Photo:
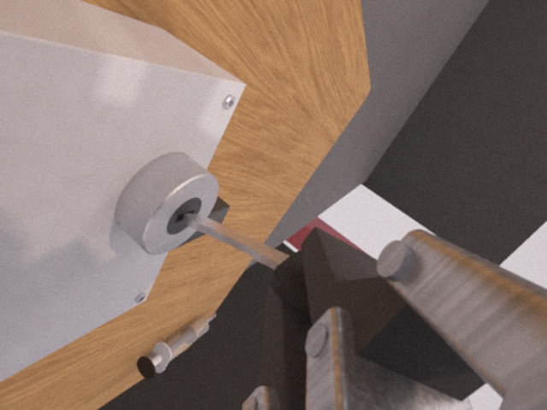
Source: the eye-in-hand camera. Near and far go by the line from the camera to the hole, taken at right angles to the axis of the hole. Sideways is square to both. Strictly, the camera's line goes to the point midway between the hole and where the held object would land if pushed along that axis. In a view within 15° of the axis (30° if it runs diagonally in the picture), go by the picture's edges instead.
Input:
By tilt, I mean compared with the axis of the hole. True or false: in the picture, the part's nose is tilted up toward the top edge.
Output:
False
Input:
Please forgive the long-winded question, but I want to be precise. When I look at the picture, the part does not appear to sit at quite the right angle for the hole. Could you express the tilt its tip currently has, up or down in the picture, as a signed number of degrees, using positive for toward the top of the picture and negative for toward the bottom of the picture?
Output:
-12.4°
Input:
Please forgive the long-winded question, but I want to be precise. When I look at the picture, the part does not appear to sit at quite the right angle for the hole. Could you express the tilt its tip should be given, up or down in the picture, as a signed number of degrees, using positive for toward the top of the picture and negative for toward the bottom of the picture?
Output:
+12.4°
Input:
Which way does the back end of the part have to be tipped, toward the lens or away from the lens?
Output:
Away from the lens
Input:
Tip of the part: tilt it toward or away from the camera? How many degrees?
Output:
Toward, 9.3°
